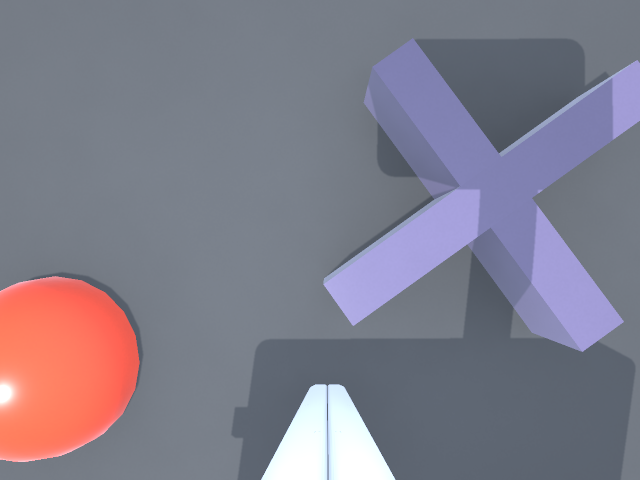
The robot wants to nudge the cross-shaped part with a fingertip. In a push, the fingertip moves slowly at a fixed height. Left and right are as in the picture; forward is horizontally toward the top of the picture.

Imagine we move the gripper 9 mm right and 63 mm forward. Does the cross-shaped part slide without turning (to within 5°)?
No
